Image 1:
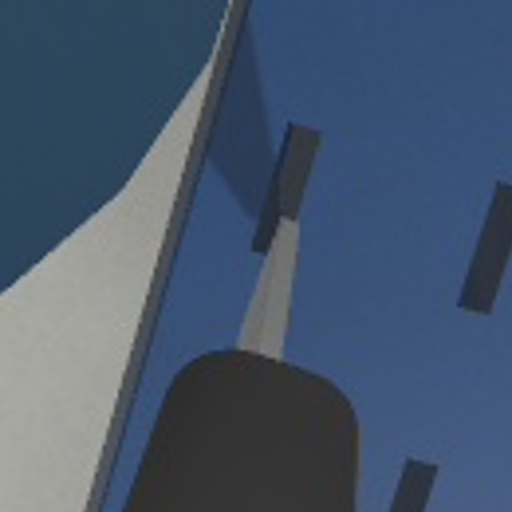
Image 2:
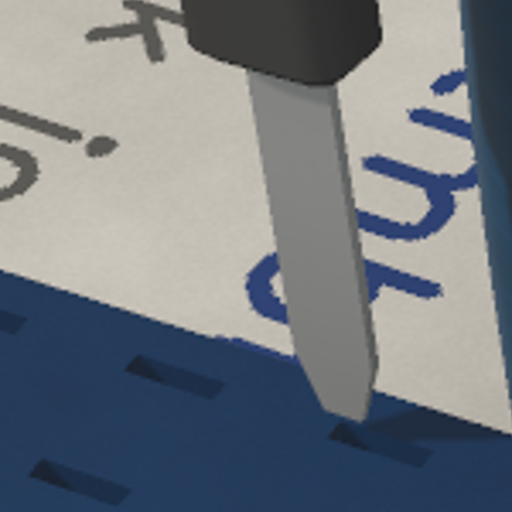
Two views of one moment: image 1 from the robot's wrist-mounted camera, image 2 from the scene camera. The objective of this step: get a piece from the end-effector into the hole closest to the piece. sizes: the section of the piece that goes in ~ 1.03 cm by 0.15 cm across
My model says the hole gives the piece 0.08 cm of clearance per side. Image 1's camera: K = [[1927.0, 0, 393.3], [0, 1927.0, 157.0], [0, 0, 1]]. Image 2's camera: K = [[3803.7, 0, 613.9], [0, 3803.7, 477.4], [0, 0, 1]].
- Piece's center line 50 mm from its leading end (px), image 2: (281, 18)
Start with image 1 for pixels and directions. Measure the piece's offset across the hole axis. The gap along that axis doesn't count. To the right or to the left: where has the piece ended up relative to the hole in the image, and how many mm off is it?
To the left, 1.1 mm
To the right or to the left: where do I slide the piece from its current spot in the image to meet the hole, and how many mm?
To the right, 1.1 mm
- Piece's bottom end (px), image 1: (276, 244)
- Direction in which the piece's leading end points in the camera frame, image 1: [0.00, -0.29, 0.96]
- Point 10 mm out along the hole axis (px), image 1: (288, 224)
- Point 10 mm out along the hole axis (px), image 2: (370, 375)
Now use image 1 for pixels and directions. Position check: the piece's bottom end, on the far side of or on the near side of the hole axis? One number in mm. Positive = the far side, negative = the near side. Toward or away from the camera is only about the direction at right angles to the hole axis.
3.7
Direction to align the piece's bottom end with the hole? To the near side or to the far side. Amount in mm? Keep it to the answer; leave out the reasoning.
Near side, 3.7 mm
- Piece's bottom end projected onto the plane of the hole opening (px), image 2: (348, 435)
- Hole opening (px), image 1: (285, 191)
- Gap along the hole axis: 3.1 mm
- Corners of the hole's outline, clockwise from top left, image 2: (341, 420), (434, 451), (420, 468), (326, 437)
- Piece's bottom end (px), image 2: (345, 414)
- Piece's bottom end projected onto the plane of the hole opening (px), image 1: (275, 234)
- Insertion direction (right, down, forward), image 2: [0.06, 0.73, 0.68]
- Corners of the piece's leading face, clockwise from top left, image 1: (281, 217), (289, 220), (270, 271), (262, 268)
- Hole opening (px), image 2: (380, 444)
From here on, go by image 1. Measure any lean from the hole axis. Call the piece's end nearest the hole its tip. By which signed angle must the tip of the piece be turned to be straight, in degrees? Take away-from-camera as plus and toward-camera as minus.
+2°
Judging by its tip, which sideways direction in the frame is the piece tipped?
Right
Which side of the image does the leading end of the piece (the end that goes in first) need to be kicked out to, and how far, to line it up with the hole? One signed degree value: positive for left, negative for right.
4°
